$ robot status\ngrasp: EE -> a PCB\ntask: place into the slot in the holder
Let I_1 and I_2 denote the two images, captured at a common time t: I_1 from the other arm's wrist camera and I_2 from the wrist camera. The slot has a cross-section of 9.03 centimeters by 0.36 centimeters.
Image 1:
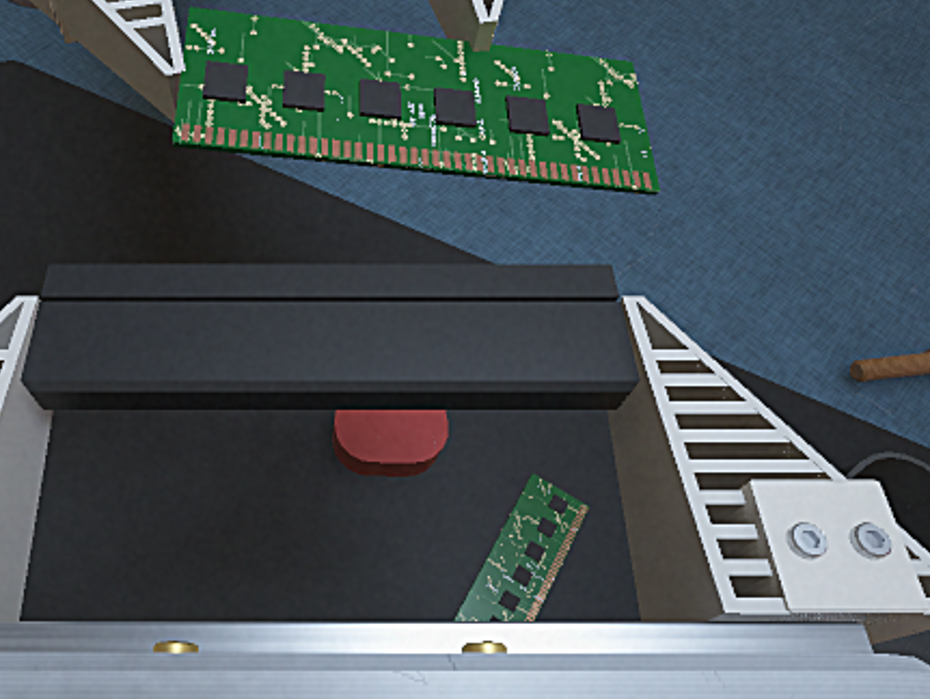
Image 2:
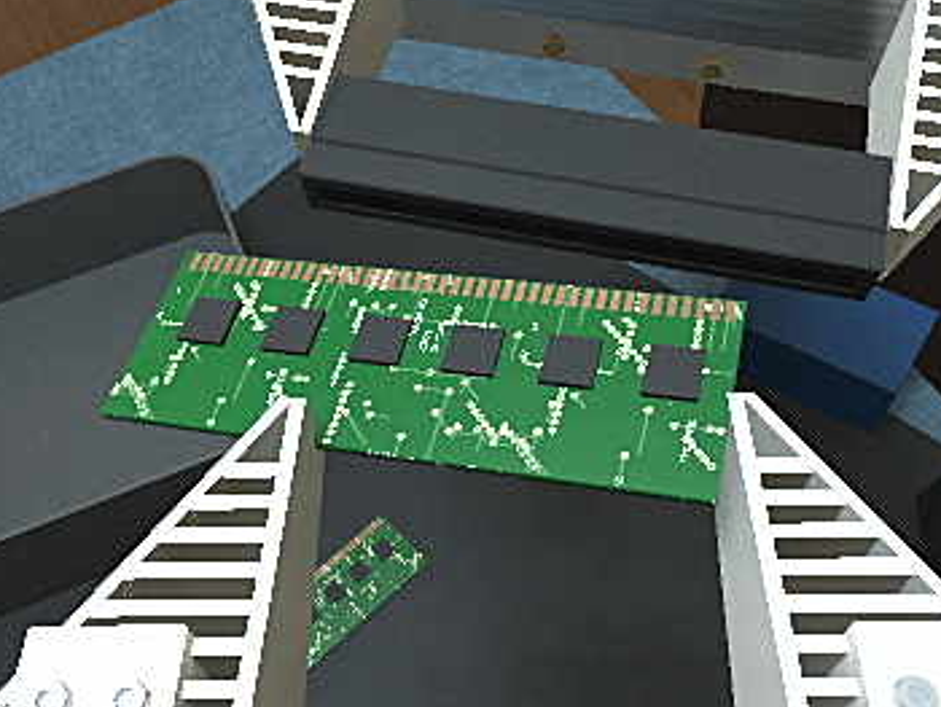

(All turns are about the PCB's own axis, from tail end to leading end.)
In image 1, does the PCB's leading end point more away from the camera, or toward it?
toward
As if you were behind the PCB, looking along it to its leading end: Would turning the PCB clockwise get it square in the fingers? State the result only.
yes
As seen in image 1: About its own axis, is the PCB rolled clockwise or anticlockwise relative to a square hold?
clockwise
